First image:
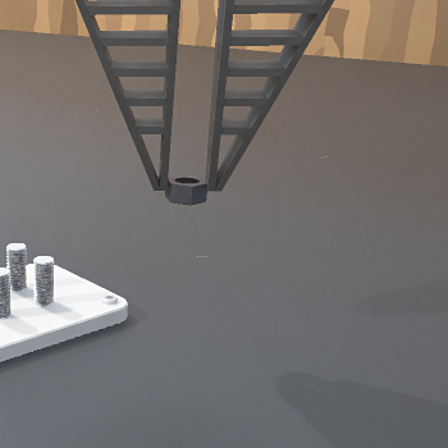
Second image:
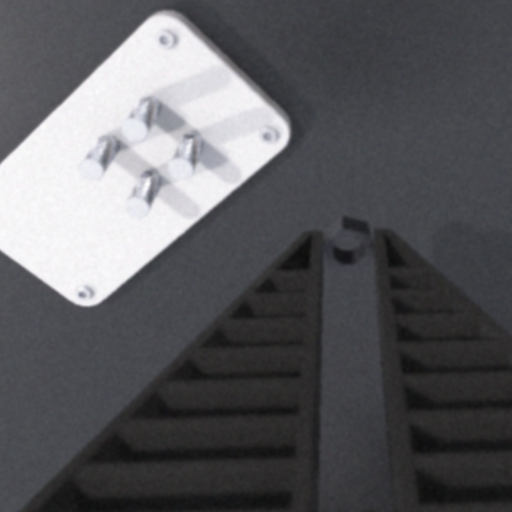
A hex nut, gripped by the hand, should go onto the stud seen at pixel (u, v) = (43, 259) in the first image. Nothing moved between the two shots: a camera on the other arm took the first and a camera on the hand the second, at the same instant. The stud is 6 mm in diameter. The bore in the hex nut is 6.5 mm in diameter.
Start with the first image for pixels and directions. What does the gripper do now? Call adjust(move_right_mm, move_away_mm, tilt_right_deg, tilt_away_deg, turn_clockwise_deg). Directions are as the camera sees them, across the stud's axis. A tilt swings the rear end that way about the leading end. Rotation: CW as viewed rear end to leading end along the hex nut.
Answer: adjust(-37.6, 5.8, -1, -1, 0)
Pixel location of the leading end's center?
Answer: (185, 199)
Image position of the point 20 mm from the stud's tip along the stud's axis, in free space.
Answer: (43, 190)
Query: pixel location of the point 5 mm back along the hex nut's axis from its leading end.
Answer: (187, 181)
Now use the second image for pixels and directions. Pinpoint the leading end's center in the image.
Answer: (347, 237)
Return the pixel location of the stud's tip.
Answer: (180, 170)
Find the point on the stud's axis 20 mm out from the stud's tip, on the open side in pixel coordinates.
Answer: (160, 218)
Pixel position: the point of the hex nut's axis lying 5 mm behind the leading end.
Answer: (348, 251)
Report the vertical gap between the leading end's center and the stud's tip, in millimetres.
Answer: 19.8 mm
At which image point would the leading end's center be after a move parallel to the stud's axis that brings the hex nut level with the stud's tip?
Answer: (346, 187)
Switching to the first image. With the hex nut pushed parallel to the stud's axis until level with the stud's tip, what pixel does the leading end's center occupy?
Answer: (179, 270)
